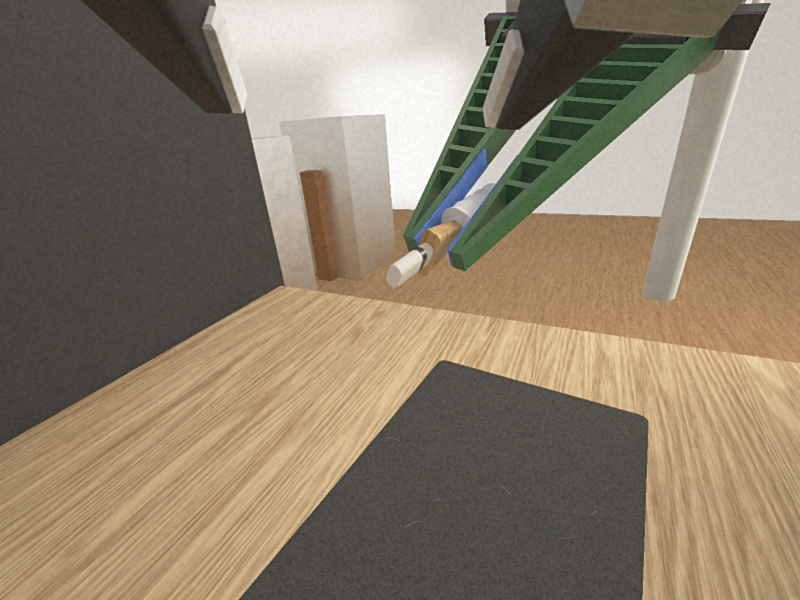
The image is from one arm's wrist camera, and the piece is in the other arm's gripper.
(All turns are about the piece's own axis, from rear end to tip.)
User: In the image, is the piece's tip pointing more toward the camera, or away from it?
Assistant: Toward

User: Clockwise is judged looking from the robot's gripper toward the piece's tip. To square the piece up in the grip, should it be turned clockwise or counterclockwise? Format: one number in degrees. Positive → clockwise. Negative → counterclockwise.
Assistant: 19
